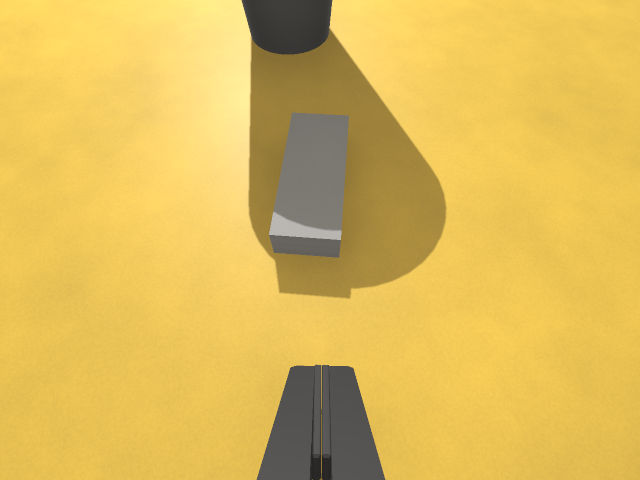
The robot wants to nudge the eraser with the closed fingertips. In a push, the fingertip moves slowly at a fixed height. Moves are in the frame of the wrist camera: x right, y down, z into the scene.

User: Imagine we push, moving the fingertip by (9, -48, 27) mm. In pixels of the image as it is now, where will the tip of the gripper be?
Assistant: (347, 211)

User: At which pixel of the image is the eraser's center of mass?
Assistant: (313, 179)

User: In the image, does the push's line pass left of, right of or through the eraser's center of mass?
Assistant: Right of it

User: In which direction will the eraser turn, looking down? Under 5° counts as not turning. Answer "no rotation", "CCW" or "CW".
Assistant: CCW

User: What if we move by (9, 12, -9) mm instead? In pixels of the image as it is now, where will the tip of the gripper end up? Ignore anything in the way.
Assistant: (356, 435)

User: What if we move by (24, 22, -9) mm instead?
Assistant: (418, 472)

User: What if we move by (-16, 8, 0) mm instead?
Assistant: (265, 401)
